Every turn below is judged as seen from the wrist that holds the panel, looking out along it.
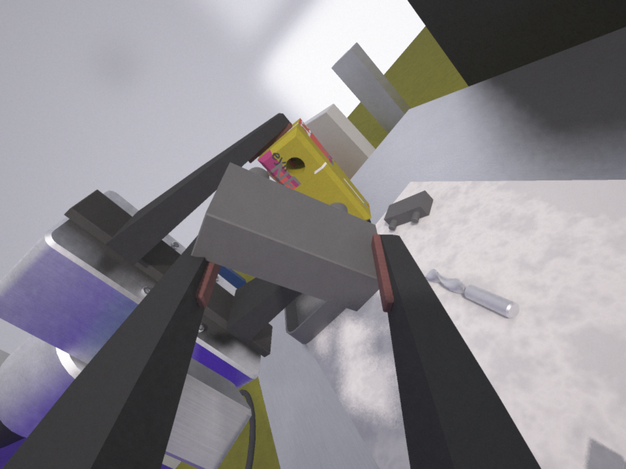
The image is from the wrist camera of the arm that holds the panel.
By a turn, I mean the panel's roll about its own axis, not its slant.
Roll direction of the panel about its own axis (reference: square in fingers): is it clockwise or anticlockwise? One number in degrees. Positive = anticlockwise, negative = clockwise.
-27
